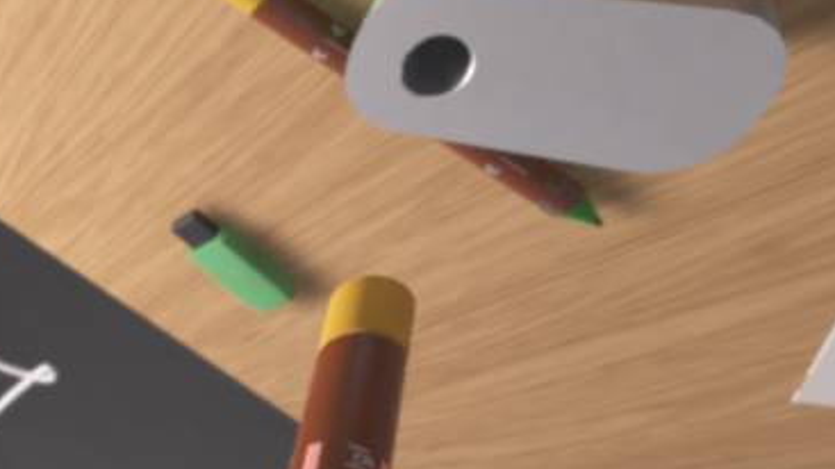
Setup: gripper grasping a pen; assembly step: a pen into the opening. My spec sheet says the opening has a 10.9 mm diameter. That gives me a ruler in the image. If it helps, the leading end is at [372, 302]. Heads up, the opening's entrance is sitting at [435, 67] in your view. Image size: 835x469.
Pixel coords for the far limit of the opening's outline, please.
[425, 97]
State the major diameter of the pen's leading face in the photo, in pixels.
67
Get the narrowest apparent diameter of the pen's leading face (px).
48
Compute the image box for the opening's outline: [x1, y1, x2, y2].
[401, 36, 471, 97]
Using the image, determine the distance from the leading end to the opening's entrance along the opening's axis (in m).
0.079
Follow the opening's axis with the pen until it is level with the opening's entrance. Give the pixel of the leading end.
[448, 67]
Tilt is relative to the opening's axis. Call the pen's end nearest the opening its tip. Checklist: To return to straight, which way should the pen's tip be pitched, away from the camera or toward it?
The tip should be pitched 4° away from the camera.
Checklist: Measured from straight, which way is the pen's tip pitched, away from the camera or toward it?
The tip is pitched 4° toward the camera.
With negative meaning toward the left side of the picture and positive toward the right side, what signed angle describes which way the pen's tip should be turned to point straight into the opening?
+4°
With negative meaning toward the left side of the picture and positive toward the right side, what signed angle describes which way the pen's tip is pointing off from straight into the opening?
-4°
